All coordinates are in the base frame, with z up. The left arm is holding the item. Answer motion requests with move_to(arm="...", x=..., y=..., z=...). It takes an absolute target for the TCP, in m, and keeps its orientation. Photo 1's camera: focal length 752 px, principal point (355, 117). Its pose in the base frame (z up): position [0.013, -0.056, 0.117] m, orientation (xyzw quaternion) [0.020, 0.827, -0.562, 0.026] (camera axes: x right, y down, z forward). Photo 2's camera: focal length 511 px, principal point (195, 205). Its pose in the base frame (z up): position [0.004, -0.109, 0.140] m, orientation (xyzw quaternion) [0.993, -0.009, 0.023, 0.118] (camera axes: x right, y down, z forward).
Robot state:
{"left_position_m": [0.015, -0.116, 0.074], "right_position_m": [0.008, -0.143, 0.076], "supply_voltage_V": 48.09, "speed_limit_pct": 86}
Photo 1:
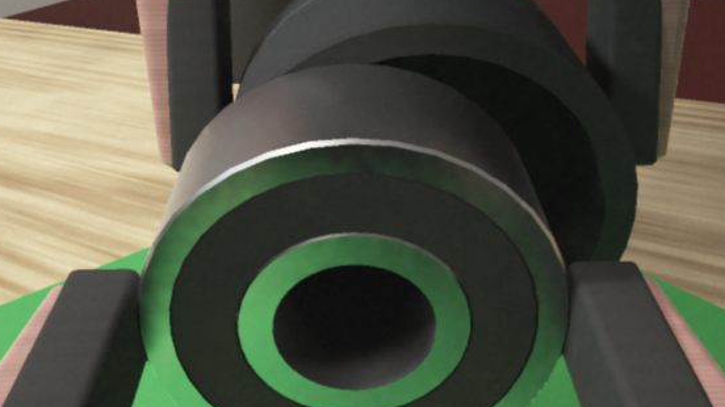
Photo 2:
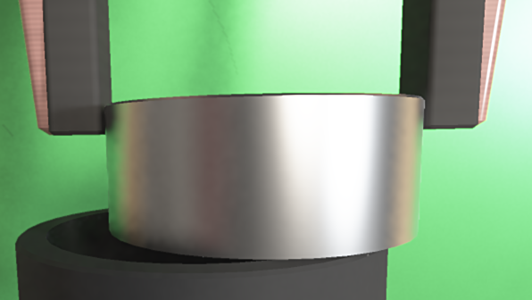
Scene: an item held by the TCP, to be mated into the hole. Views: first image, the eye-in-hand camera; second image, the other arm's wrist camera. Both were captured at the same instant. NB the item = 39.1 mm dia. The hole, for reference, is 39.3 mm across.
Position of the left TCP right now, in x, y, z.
[0.015, -0.116, 0.074]

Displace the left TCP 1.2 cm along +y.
move_to(arm="left", x=0.015, y=-0.104, z=0.074)

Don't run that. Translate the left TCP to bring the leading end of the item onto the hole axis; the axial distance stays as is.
move_to(arm="left", x=0.007, y=-0.116, z=0.074)
